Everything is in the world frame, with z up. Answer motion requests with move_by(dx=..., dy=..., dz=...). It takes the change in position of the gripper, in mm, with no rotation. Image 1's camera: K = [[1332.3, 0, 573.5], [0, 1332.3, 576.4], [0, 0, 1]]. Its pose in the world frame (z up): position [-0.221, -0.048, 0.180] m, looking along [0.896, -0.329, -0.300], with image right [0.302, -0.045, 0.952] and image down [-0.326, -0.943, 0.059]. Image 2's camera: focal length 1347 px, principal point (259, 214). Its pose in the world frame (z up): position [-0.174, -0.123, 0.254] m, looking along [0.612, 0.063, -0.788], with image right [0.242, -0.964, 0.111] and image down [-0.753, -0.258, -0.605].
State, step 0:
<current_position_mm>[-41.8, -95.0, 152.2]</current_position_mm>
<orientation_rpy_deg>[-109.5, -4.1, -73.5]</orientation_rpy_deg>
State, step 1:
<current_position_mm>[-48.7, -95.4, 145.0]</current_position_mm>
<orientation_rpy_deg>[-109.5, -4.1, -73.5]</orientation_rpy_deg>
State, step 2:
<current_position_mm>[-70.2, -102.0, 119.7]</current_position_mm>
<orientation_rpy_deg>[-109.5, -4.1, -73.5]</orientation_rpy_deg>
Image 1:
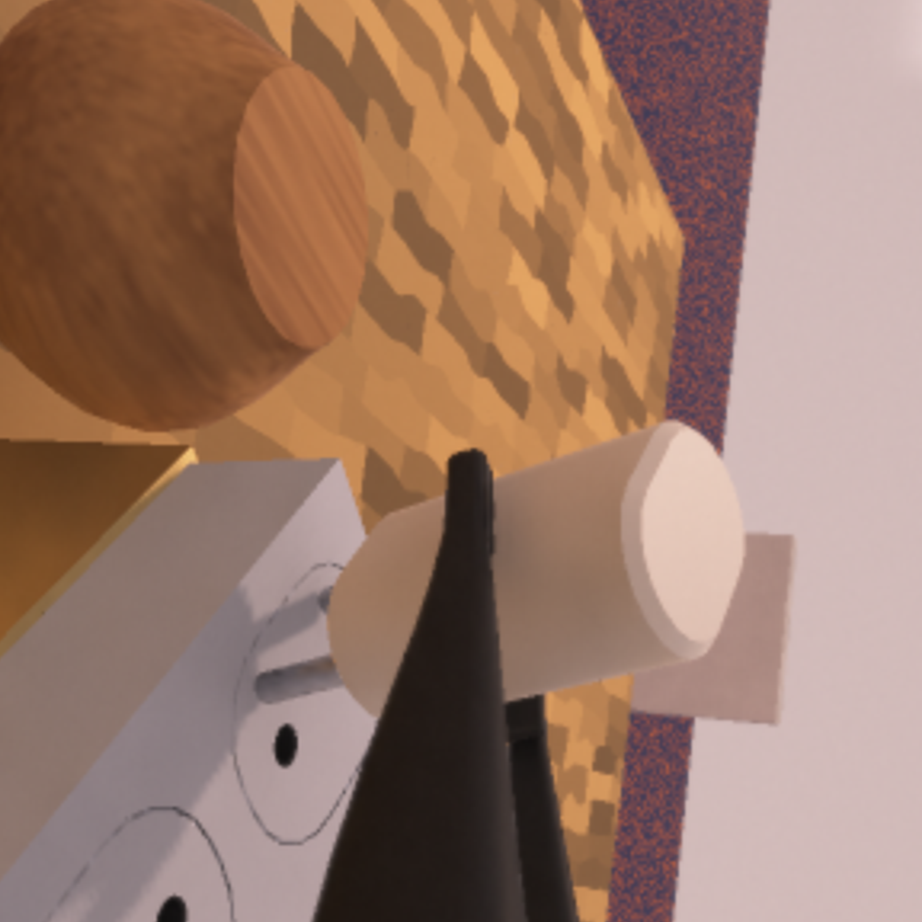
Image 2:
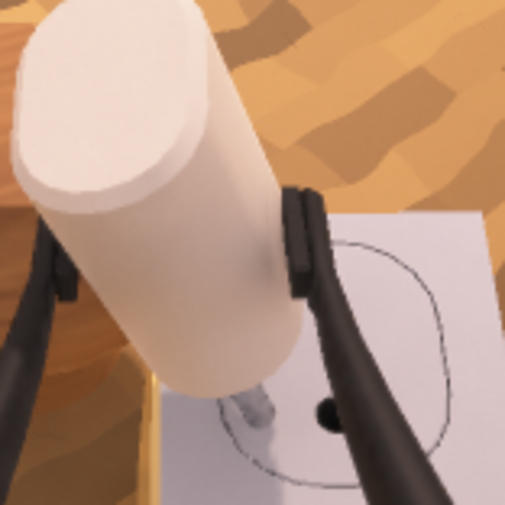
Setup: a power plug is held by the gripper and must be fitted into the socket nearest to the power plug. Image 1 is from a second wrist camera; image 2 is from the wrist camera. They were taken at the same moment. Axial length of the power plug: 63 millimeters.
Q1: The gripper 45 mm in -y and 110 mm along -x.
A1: move_by(dx=-110.0, dy=-45.0, dz=0.0)

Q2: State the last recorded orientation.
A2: [-109.5, -4.1, -73.5]
